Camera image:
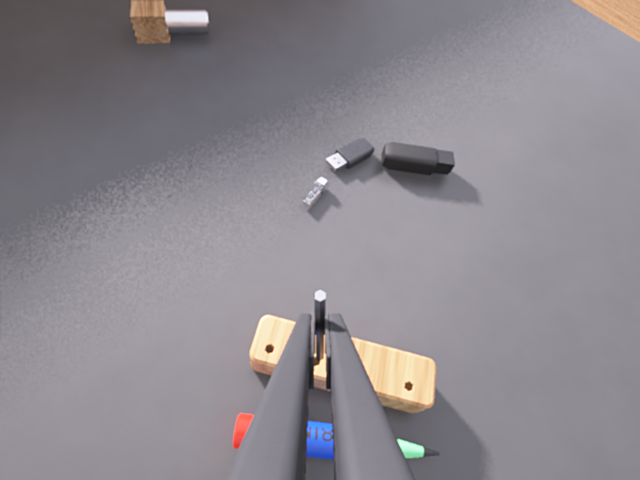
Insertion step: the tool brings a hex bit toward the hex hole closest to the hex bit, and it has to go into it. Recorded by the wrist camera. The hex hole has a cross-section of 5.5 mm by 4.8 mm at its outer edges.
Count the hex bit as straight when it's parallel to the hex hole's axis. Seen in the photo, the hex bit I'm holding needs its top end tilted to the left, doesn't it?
No

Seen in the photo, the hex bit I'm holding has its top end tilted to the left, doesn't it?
Yes

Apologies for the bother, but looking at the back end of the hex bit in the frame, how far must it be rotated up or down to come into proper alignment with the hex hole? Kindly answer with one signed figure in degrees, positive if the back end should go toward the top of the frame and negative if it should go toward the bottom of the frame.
-4°

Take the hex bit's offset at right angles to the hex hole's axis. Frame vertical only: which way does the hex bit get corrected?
Toward the top

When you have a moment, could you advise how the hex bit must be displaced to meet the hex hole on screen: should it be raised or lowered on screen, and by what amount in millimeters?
Raised, 3.0 mm

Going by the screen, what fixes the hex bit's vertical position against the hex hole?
Bring it higher
